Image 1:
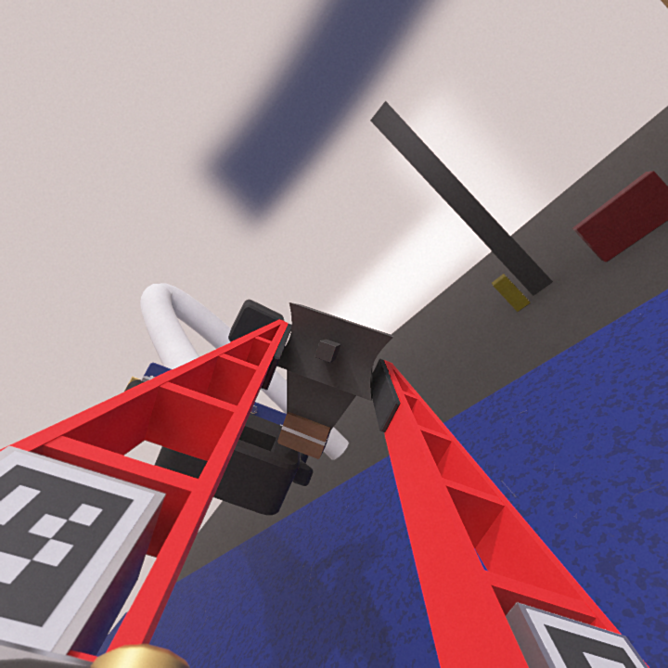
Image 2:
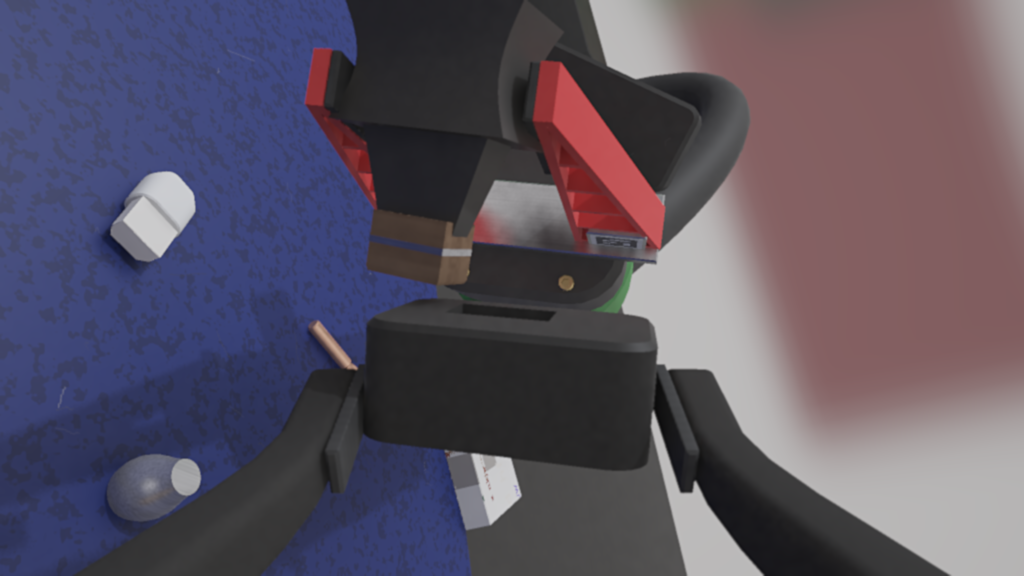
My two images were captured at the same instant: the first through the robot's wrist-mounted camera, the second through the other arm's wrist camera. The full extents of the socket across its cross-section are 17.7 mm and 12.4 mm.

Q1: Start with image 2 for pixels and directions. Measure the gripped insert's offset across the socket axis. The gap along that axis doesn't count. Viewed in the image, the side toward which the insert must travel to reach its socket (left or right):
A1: Right
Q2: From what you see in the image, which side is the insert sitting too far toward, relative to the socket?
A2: The left
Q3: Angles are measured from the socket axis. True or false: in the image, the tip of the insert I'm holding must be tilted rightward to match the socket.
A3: True
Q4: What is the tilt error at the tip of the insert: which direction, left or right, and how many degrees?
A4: Left, 6°
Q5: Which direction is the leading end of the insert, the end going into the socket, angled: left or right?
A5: left
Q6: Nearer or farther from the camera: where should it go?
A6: nearer
